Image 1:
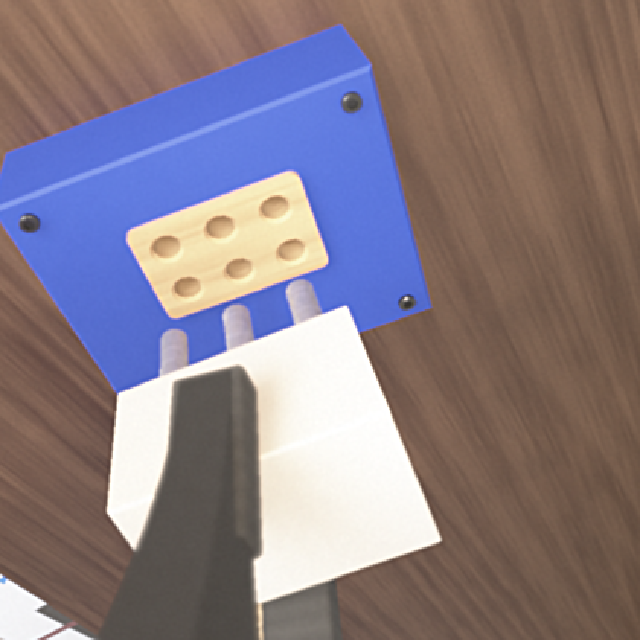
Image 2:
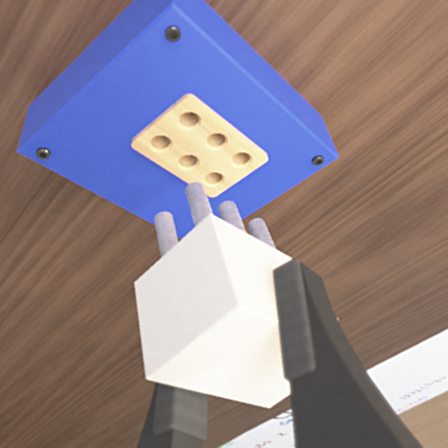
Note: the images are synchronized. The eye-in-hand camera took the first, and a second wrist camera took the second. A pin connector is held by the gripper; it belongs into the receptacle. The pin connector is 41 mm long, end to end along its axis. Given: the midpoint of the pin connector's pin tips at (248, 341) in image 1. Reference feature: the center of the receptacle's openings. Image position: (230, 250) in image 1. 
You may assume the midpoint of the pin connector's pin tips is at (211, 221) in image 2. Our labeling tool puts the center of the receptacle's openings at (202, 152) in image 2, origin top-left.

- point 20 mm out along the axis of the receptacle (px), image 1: (244, 314)
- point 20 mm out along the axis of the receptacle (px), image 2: (209, 201)
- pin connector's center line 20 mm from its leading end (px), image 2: (230, 281)
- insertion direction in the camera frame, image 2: [-0.12, -0.69, 0.72]
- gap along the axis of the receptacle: 27.1 mm
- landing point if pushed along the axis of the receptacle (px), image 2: (201, 152)
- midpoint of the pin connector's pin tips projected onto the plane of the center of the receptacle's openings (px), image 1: (230, 251)
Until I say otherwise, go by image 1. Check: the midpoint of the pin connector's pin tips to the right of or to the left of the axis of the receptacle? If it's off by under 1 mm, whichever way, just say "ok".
ok
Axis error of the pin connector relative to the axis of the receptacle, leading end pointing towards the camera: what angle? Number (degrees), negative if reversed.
-9
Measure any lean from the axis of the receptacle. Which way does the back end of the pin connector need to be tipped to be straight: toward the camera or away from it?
The back end needs to be tipped away from the camera.
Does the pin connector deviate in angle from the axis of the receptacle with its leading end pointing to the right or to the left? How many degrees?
1 deg right
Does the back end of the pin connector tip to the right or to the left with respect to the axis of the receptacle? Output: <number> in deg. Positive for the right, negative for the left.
-1
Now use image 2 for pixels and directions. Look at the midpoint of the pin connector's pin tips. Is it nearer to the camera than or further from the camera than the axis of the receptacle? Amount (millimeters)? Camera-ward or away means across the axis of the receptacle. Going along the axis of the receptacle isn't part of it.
0.1 mm nearer
